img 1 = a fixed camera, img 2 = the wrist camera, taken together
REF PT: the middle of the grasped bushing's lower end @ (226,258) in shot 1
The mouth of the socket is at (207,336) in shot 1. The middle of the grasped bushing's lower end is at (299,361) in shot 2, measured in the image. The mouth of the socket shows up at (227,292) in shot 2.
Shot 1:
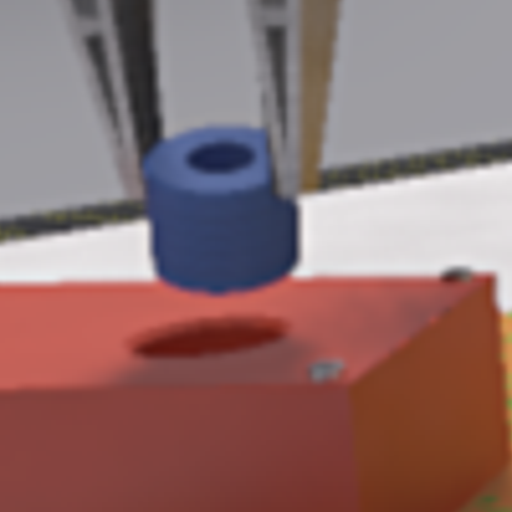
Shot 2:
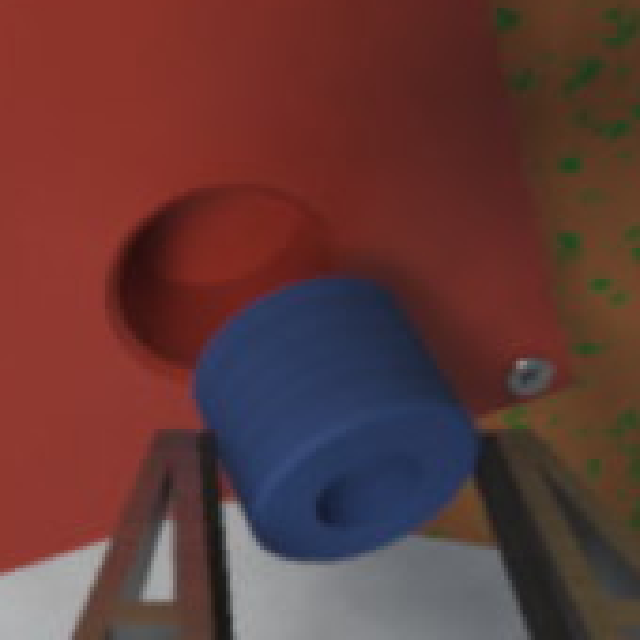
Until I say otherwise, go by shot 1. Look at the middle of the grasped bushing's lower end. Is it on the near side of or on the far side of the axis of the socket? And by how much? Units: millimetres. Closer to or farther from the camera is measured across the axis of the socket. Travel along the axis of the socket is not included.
4.6 mm to the near side

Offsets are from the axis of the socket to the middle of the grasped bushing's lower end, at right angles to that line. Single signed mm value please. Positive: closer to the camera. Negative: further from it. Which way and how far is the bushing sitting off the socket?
4.6

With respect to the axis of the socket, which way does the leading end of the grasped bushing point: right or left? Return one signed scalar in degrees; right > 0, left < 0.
-2

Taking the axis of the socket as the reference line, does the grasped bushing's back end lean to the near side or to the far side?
Near side
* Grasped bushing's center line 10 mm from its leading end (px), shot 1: (223,205)
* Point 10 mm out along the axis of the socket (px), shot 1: (202,278)
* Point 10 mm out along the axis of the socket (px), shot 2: (238,341)
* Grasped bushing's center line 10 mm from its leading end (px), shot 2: (335,428)
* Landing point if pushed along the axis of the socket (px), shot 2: (279,292)
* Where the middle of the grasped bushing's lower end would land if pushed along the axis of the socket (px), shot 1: (234,339)

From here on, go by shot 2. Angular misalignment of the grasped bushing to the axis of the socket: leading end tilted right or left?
Left

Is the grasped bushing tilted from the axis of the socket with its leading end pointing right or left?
Left

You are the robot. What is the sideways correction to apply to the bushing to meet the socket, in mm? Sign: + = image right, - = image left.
-6.0 mm

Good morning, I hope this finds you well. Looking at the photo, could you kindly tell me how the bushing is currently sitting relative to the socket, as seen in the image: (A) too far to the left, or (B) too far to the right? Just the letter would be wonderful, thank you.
B
